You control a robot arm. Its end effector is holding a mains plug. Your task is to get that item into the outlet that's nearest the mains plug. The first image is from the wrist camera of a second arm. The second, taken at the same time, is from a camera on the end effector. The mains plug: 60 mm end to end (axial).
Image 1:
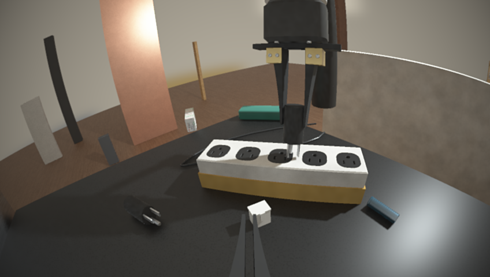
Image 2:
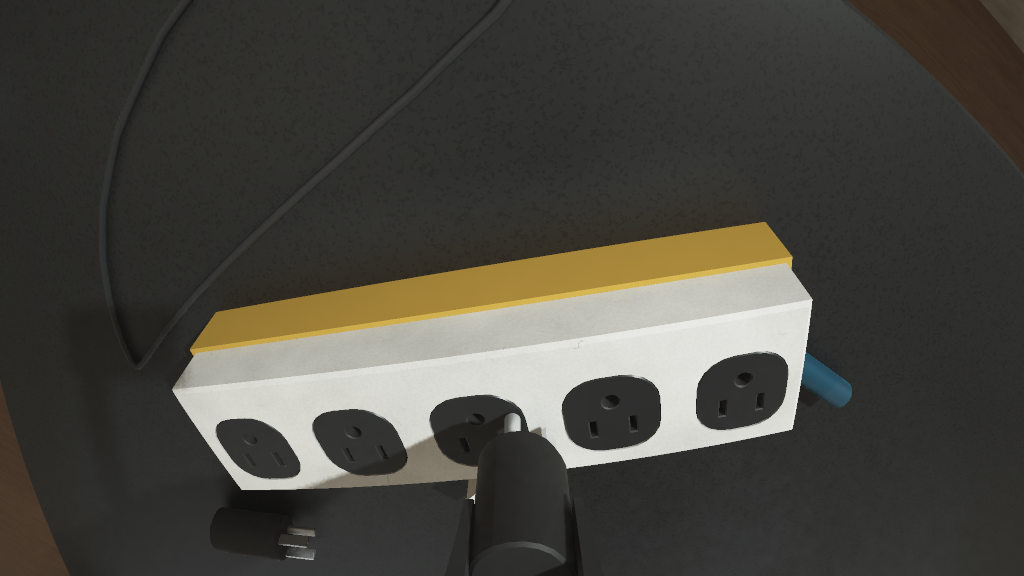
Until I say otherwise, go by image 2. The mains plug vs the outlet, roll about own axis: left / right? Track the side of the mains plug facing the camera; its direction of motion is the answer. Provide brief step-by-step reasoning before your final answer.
Across its tip, its midline runs from (502, 441) to (542, 422)
Matched to the outlet, that would run from (499, 435) to (545, 428)
So it's rolled about 20° left
So: left
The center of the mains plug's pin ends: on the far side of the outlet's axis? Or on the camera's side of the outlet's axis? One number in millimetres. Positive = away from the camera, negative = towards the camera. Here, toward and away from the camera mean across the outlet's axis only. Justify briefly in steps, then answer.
Image 2: tip at (522, 431), outlet at (480, 433)
Image 1: tip at (291, 154), outlet at (280, 155)
Let g be the gap along the axis, d the offset away from image 2's camera, and s the offset to the right in image 2
s ≈ 13.1 mm
In image 2 it looks -1.4 mm out along the axis: 0.73 g + 0.68 d - 0.03 s = -1.4
In image 1 it looks 0.6 mm out along the axis: 0.83 g - 0.51 d - 0.22 s = 0.6
Solving: g = 2.0 mm, d = -3.6 mm
So: -3.6
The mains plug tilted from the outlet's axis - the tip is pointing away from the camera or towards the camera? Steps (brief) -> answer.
Tip at (522, 431)
50 mm back along its center line: (523, 551)
If it were straight, that would be at (520, 574)
The difference has a component of 19.5 px towards the camera
At about 2.0 px/mm, that's 19.5 / 2.0 = 9.8 mm
Its tail end leans asin(9.8 / 50) = 11° that way, so its tip points away from the camera
So: away
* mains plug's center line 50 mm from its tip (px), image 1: (294, 113)
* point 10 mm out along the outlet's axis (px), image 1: (280, 148)
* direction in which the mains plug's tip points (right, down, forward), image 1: [0.00, 0.95, 0.32]
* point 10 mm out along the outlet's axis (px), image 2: (478, 457)
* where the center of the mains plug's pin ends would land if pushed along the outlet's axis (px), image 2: (522, 427)
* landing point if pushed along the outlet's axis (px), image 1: (291, 156)
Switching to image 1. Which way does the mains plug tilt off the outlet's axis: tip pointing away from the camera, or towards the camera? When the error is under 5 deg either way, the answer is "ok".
towards
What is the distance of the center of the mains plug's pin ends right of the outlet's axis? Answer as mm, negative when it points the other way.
13.5
